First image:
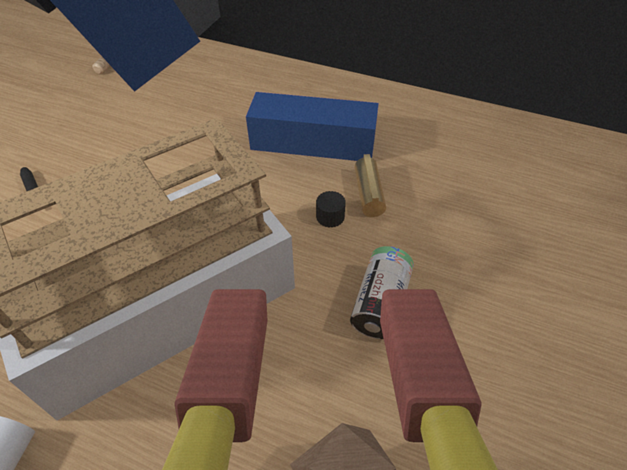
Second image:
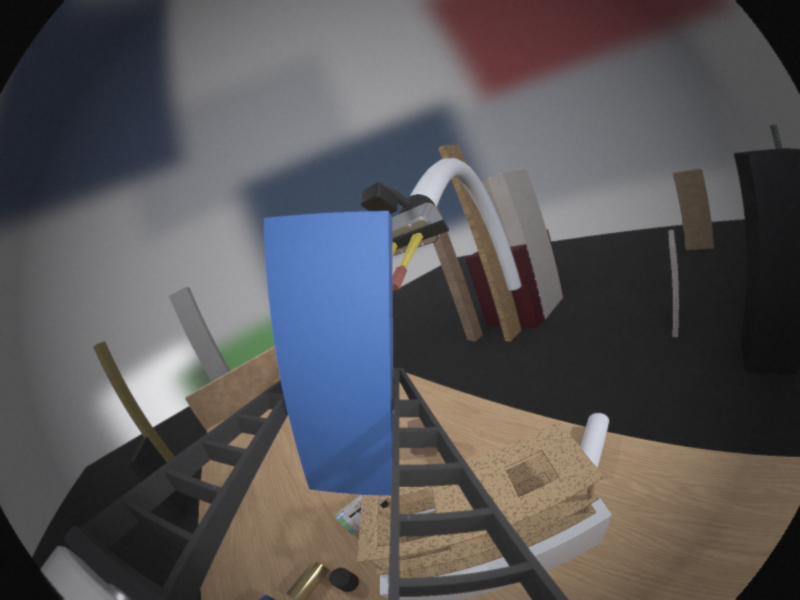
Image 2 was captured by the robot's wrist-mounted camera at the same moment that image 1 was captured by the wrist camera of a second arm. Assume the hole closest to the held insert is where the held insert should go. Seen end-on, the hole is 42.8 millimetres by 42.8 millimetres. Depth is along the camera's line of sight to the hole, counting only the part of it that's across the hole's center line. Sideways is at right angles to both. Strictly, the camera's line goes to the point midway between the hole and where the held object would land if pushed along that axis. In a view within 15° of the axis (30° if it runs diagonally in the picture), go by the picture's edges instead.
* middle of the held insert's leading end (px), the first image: [153, 47]
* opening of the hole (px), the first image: [189, 164]
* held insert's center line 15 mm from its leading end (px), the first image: [134, 23]
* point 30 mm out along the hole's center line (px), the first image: [178, 125]
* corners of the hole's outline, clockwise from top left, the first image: [142, 158], [205, 133], [236, 171], [170, 200]
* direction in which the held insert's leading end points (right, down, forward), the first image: [0.32, 0.43, 0.84]
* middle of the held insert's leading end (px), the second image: [355, 464]
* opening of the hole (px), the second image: [404, 516]
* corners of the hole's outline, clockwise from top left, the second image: [377, 499], [430, 486], [438, 533], [376, 546]
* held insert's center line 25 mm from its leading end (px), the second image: [350, 430]
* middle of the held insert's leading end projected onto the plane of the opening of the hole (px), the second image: [404, 526]
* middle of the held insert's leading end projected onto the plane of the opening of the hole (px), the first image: [183, 156]

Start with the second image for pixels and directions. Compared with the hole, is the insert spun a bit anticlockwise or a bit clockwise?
clockwise

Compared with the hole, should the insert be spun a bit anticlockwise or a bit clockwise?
anticlockwise

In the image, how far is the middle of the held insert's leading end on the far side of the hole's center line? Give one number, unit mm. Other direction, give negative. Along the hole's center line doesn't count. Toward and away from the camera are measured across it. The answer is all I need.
-8

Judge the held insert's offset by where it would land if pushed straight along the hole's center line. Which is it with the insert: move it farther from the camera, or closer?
Move it farther from the camera, 8 mm.

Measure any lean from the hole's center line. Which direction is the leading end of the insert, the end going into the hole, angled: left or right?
left

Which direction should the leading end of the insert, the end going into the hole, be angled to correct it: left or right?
right

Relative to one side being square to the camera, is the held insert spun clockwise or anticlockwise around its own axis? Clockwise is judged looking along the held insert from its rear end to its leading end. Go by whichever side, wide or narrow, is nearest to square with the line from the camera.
clockwise
